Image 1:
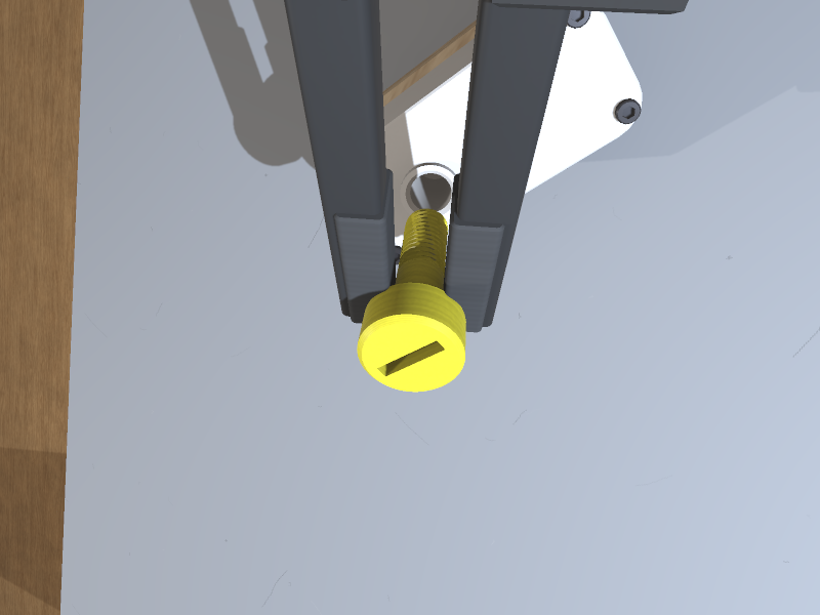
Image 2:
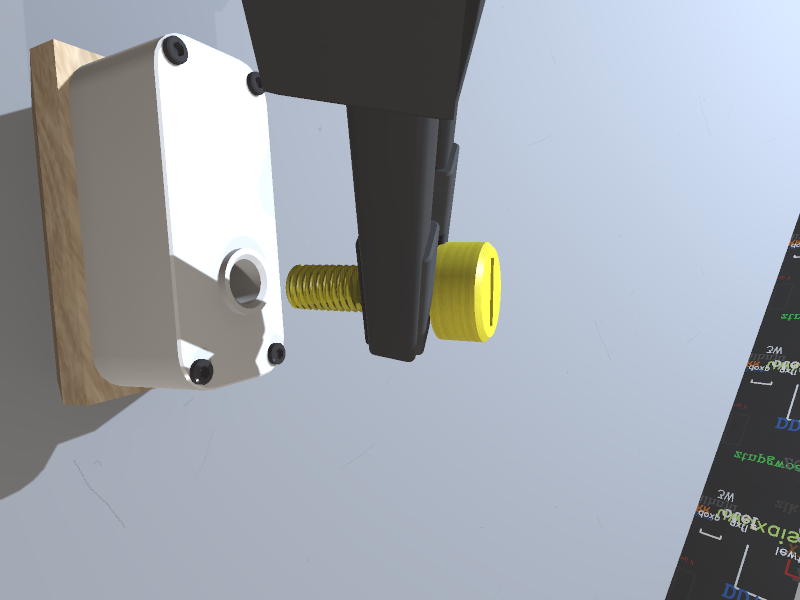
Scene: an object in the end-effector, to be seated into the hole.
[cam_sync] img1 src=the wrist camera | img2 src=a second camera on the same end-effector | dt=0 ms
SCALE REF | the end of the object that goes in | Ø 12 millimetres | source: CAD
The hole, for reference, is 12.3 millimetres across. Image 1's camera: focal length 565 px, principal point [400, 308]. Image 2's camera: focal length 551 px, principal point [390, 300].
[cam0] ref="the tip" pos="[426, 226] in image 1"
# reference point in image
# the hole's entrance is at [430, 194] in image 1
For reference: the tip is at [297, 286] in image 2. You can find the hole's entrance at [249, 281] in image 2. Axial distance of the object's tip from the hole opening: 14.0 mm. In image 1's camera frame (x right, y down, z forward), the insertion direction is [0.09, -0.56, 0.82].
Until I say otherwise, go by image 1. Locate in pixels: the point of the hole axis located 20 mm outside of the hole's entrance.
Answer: [427, 224]

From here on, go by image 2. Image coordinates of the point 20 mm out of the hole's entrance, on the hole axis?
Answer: [309, 277]

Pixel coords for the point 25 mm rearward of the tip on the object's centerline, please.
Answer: [384, 289]

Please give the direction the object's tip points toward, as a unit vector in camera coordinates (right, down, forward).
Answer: [-0.92, -0.03, 0.38]

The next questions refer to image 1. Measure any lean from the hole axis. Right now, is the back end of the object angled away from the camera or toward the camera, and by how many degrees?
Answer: Away from the camera, 6 degrees

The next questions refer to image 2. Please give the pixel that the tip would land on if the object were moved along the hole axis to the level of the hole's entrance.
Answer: [256, 289]

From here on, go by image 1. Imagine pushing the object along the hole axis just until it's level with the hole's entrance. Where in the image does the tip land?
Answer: [429, 205]

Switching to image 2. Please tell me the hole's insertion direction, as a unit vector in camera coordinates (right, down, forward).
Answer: [-0.89, 0.04, 0.46]

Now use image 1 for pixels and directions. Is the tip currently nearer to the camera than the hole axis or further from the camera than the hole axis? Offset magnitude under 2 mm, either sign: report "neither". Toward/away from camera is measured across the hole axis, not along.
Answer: Further

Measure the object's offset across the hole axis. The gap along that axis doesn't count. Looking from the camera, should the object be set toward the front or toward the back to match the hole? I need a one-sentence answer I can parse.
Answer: It should be set toward the front.

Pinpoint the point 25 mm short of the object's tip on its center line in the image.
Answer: [419, 281]

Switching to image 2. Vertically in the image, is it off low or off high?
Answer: Low

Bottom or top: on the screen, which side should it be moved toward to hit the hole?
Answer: top

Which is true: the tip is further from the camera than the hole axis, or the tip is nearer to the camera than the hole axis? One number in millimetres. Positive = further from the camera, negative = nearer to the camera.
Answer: 2.6

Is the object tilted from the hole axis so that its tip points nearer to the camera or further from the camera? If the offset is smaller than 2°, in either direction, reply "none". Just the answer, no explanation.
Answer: Nearer
